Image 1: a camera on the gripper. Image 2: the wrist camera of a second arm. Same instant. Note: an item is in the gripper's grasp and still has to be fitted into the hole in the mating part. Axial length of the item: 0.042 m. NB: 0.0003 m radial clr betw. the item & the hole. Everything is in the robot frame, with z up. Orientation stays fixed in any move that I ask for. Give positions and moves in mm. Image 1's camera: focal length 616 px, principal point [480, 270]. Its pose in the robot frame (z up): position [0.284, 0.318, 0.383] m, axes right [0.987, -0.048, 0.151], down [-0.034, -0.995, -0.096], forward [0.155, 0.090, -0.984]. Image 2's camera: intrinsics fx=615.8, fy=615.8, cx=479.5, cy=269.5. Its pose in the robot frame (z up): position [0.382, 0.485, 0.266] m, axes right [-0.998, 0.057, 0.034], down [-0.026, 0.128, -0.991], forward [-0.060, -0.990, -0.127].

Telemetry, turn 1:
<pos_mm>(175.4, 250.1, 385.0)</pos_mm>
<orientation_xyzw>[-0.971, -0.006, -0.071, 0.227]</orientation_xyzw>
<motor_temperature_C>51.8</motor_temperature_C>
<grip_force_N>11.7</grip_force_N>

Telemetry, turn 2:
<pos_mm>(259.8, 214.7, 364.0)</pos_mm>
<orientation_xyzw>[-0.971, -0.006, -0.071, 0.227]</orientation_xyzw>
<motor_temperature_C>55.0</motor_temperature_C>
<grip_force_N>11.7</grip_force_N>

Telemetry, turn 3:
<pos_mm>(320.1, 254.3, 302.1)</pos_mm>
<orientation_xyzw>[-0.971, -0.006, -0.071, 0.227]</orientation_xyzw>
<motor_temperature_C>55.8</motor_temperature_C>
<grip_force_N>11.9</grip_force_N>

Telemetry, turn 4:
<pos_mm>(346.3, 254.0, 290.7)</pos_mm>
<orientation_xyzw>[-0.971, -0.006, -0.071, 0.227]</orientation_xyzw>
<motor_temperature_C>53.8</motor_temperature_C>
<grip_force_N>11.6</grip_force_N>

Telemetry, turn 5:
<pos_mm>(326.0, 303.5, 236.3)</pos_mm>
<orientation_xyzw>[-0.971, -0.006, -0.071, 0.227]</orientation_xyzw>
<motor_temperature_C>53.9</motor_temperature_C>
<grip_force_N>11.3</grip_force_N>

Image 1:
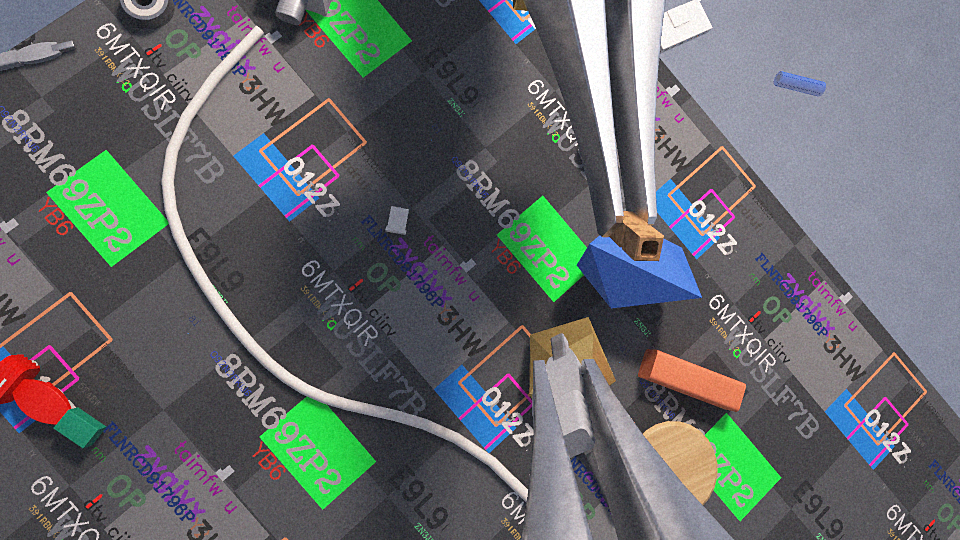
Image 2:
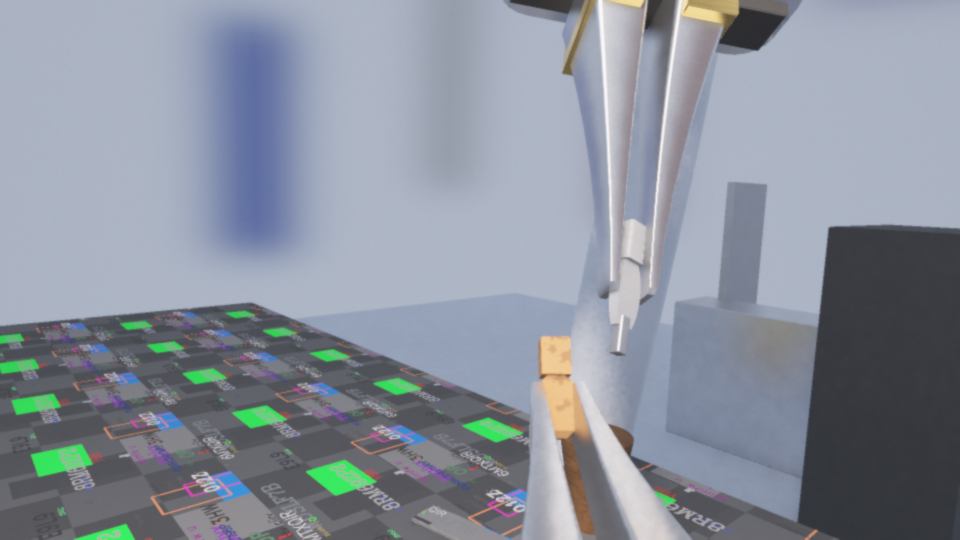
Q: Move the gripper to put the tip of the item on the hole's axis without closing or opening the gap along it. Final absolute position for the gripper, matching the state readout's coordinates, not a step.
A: (349.3, 325.3, 247.8)

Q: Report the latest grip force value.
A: 11.3 N

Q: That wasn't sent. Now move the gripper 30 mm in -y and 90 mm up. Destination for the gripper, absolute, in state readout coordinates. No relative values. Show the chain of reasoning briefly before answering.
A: Now at (326.0, 303.5, 236.3)
Move by (0.0, -30.0, 90.0)
x: 326.0 + 0.0 = 326.0
y: 303.5 - 30.0 = 273.5
z: 236.3 + 90.0 = 326.3
Answer: (326.0, 273.5, 326.3)

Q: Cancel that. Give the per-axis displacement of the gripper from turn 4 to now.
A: (-20.3, 49.5, -54.4)

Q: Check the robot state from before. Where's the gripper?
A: (326.0, 303.5, 236.3)
